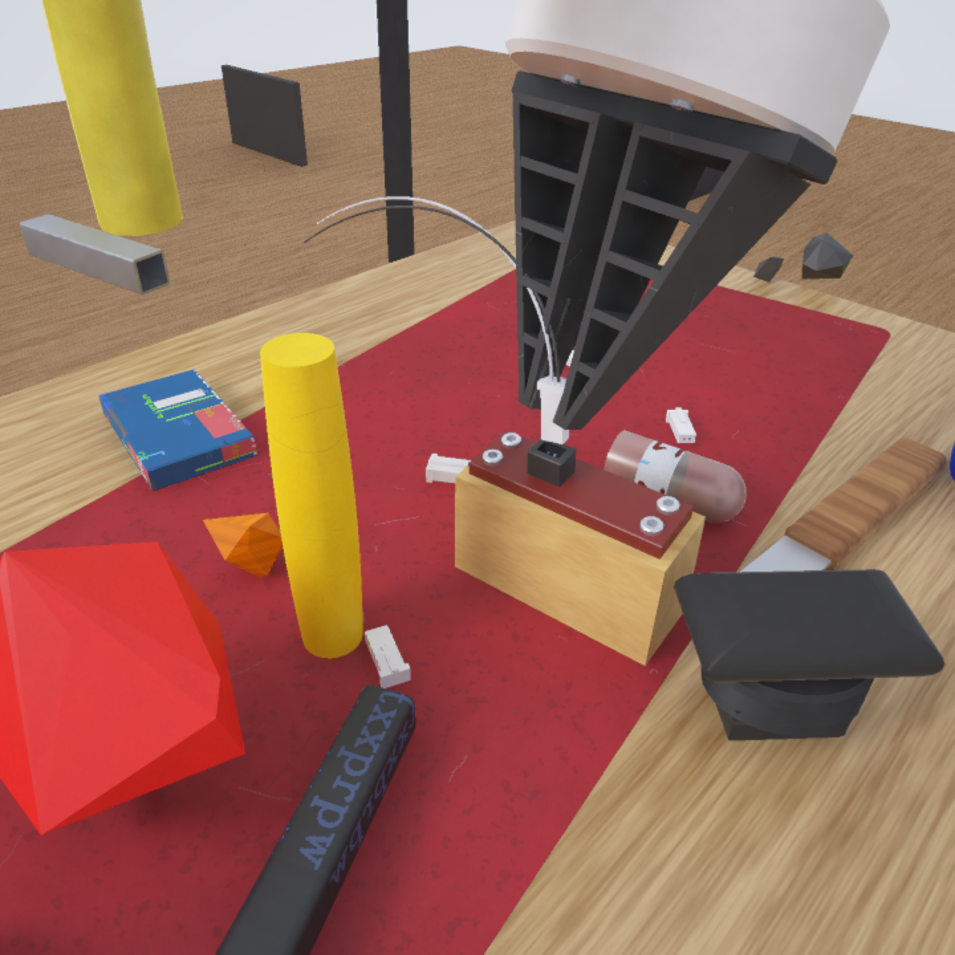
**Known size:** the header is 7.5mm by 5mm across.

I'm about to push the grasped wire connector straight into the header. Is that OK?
Not yet. Tilt the grasped wire connector's back end 7° nearer to the camera, pivoting on its tip. Twist it 8° clockwise, as seen from its back end. Move the grasped wire connector 0.8 mm to the left and 1.3 mm nearer to the camera. Then push it straight in.

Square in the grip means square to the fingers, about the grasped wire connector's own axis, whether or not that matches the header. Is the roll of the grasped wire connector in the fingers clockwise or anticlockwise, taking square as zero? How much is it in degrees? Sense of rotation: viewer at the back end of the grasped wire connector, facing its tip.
anticlockwise, 21°

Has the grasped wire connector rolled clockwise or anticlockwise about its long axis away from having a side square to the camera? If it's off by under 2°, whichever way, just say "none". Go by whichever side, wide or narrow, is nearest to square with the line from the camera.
clockwise
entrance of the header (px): [551, 449]
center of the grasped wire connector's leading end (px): [555, 438]
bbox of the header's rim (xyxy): [536, 440, 567, 458]
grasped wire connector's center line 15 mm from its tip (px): [555, 392]
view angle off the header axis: 52°
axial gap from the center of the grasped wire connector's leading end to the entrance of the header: 2.9 mm
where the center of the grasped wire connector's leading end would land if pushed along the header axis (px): [554, 446]
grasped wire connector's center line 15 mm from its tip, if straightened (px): [556, 395]
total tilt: 7°
